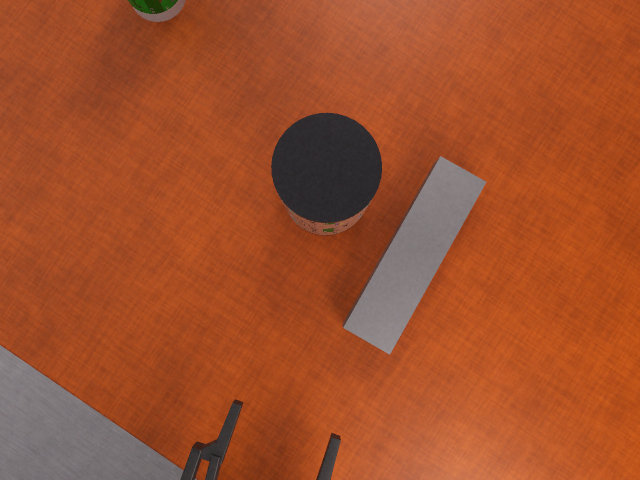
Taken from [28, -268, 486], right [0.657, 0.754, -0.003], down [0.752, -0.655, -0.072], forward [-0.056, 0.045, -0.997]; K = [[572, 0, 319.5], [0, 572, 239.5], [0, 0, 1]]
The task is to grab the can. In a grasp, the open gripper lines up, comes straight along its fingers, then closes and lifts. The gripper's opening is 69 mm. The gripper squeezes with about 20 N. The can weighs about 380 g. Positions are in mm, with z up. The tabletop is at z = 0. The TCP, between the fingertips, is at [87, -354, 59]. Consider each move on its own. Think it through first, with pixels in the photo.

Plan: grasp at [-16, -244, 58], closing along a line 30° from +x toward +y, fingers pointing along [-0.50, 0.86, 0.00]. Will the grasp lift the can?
Open fingertips: [263, 200] and [350, 230]
Their height above the table: 58 mm
Way in: clear.
The fingers overlap it by 7 mm from their tips.
They only catch its edge, so the first finger pushes it aside.
Answer: No

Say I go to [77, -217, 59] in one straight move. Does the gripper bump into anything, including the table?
Path of the gripper's tip: [287, 419] to [417, 286]
Height above the table: 59 mm to 59 mm
Nothing is in the way.
Answer: No
